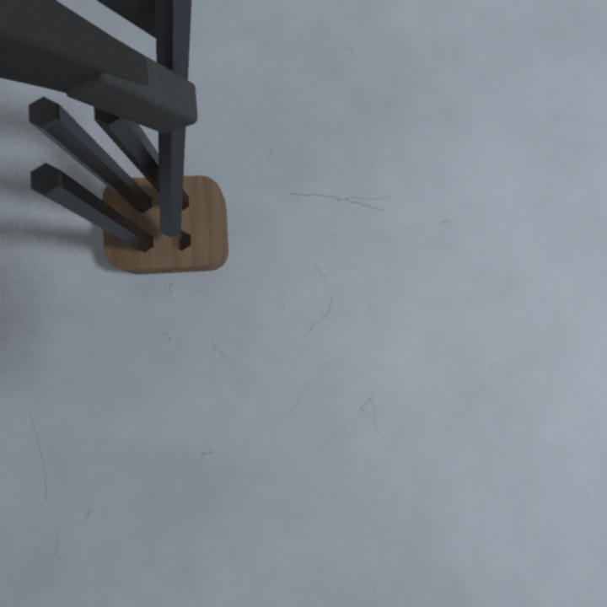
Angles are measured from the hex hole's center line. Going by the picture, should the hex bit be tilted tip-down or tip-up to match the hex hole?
tip-up

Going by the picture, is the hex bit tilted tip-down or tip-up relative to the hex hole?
tip-down

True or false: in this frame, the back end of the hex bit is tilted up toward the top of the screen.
True

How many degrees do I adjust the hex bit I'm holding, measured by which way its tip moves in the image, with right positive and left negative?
14°

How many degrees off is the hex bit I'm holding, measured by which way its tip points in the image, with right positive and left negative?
-14°
